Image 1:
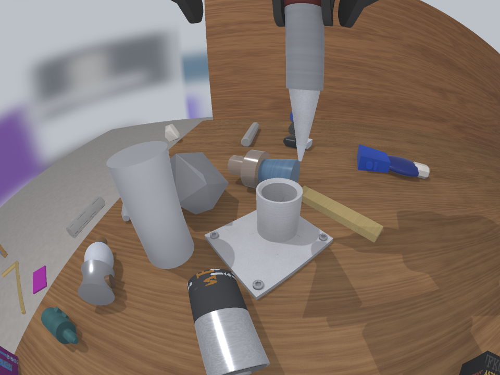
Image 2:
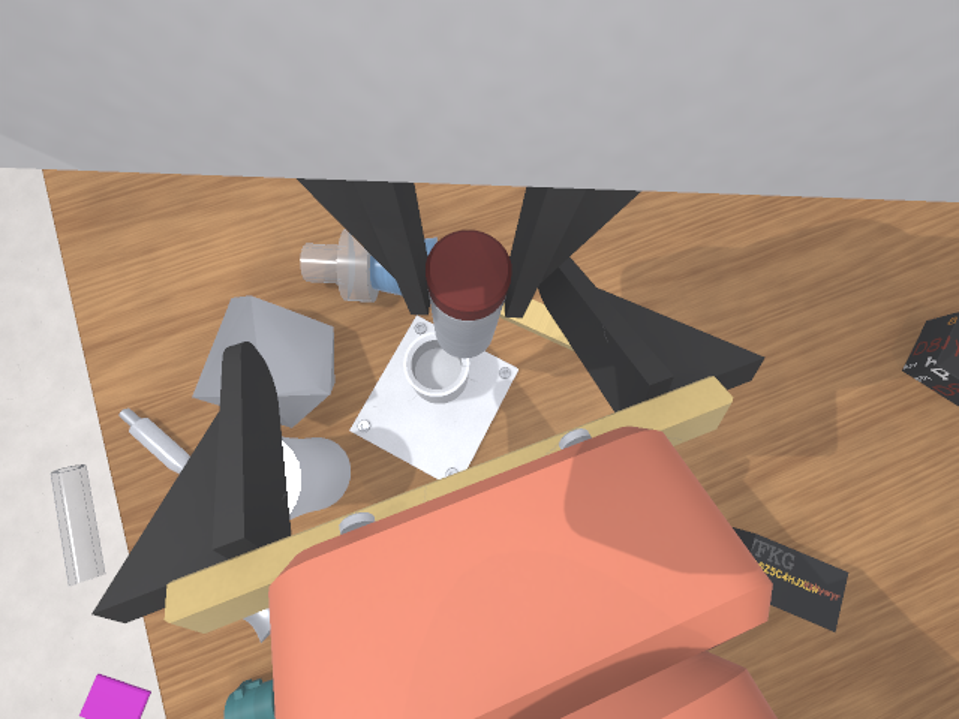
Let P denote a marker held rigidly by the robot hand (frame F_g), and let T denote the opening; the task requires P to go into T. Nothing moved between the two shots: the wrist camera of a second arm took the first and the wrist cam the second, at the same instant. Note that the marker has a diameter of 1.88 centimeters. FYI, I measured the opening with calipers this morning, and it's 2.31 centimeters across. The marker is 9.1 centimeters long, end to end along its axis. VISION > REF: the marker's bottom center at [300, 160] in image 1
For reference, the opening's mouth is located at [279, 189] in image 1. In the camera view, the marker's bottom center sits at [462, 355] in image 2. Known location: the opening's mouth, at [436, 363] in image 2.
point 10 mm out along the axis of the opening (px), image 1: [280, 175]
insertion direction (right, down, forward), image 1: [0.04, 0.85, 0.53]
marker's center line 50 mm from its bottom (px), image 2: [465, 321]
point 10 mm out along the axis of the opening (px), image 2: [435, 359]
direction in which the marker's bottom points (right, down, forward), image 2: [-0.05, 0.21, 0.98]
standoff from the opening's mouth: 22.4 mm
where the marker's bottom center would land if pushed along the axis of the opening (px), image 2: [462, 365]
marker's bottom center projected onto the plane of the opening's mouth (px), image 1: [297, 193]
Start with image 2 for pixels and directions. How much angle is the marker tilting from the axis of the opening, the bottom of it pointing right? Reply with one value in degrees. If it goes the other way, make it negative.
-0.6
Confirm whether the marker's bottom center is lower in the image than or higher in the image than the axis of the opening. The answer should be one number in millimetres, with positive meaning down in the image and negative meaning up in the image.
0.7
